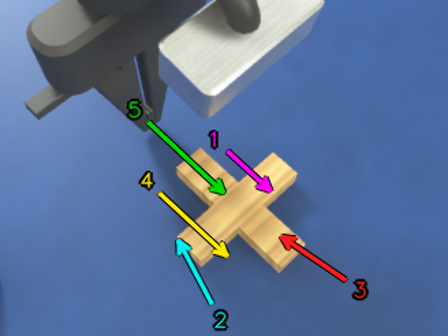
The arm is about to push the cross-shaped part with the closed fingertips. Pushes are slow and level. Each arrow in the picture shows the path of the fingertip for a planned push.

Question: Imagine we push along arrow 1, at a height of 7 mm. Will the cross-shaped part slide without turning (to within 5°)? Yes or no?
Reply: No
